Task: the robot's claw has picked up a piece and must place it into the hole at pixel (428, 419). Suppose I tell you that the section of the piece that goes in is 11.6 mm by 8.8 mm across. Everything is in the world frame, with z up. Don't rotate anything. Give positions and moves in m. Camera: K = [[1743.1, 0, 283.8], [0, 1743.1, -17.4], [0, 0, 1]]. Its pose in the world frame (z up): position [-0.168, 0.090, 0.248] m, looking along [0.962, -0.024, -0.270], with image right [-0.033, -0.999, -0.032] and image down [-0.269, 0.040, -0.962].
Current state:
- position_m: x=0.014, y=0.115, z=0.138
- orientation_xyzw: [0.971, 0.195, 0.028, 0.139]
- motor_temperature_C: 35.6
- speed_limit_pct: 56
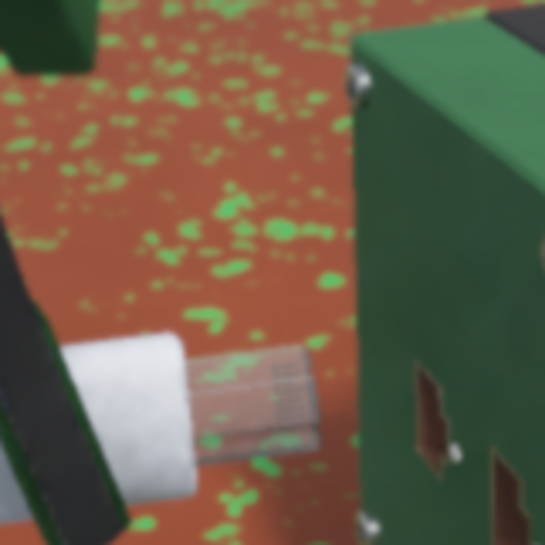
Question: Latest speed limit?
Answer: 56%

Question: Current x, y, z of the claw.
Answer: x=0.014, y=0.115, z=0.138
